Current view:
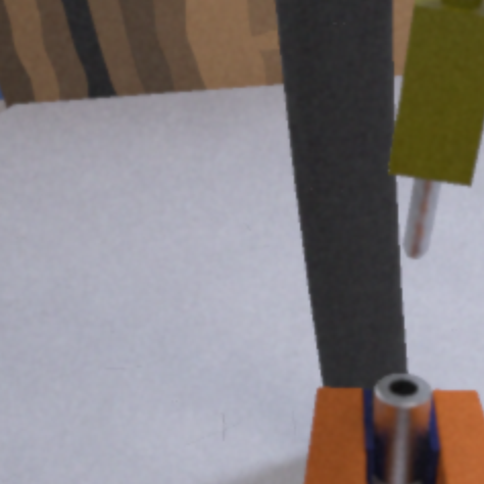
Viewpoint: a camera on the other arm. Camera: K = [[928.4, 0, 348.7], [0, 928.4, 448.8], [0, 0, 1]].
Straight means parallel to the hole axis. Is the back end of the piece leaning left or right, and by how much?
Right, 6°
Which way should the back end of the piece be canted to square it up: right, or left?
It should be canted left.
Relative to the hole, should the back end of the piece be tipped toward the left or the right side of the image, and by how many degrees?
Toward the left side, 6 degrees
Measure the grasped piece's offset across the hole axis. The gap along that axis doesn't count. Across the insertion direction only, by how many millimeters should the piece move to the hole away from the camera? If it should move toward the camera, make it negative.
-24 mm
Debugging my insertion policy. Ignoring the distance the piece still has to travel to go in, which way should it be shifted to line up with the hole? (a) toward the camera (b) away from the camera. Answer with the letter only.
a
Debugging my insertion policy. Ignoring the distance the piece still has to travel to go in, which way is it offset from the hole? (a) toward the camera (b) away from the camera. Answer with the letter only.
b
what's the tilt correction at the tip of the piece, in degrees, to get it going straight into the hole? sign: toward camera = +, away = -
-2°
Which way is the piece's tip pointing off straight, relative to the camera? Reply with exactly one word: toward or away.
toward
